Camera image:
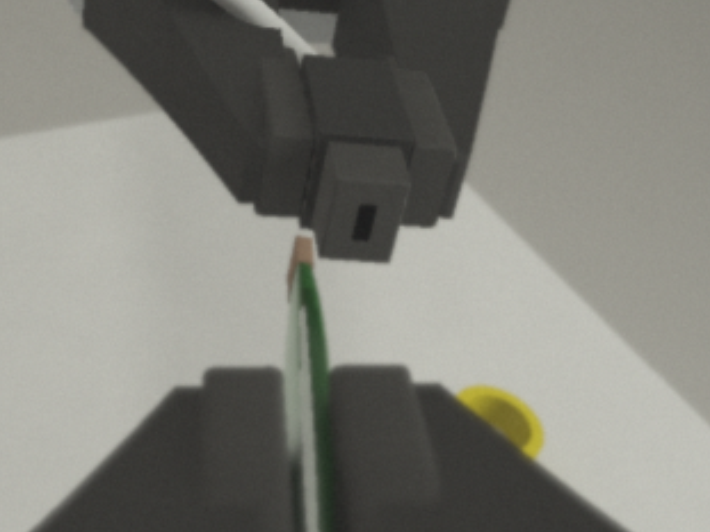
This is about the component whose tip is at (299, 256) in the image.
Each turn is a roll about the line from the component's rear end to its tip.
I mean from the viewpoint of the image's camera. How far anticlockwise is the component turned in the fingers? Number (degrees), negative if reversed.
-12
